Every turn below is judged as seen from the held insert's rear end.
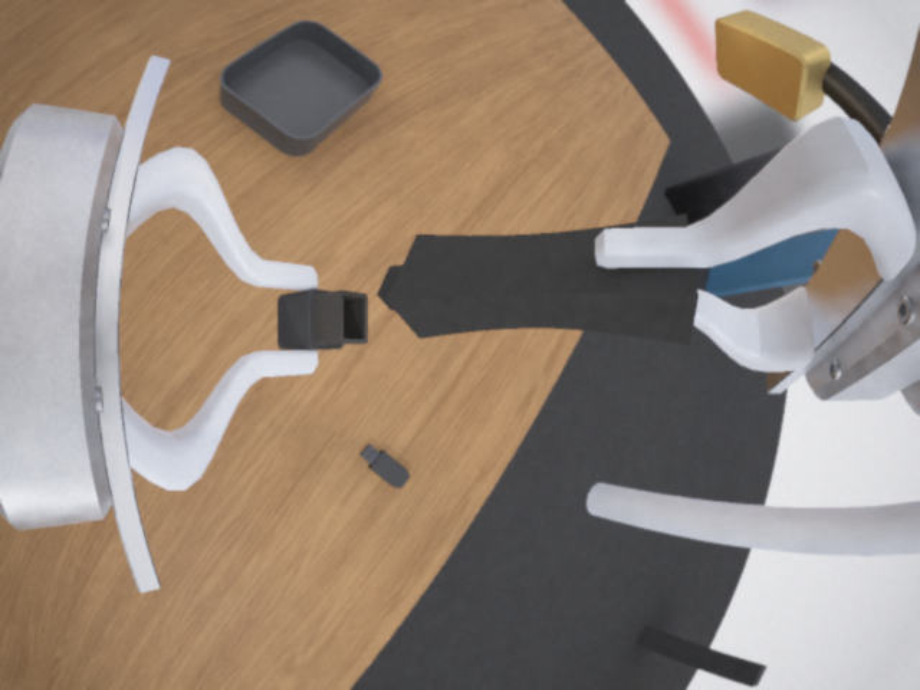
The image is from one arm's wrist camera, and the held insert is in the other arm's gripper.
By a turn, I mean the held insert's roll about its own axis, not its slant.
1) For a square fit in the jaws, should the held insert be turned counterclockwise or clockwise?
counterclockwise
